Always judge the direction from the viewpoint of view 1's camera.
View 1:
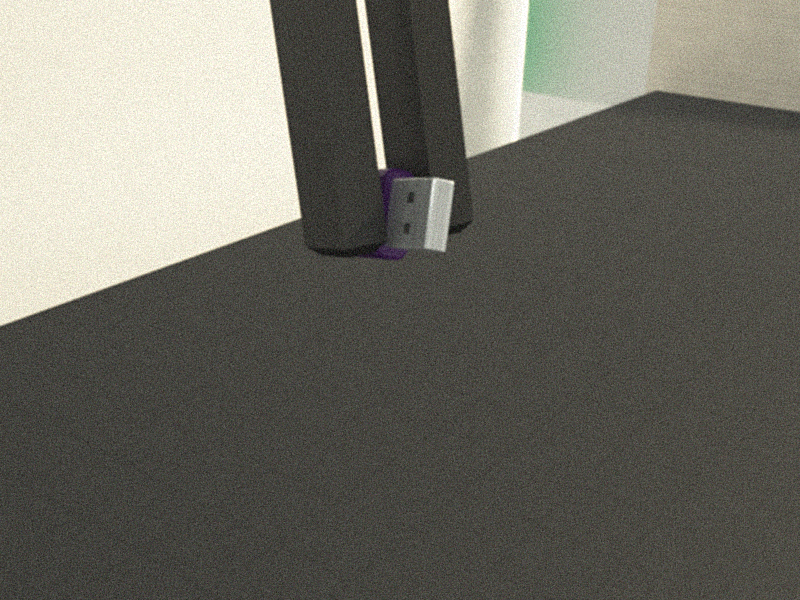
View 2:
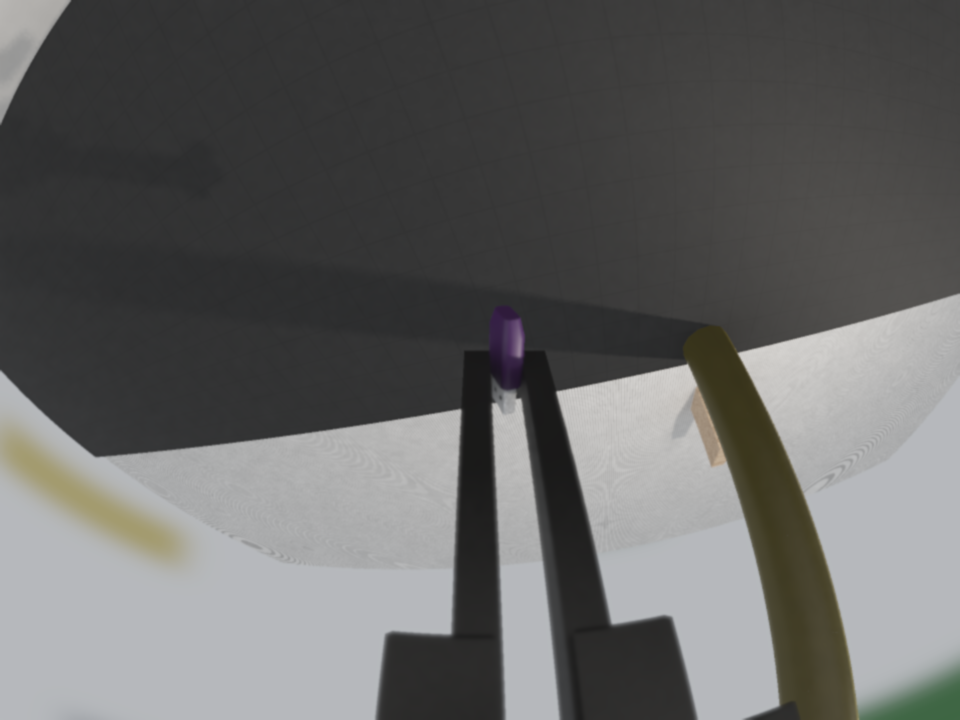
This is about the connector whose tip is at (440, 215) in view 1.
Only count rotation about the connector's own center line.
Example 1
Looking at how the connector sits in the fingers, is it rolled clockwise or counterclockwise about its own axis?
clockwise
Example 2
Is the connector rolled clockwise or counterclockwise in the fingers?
clockwise
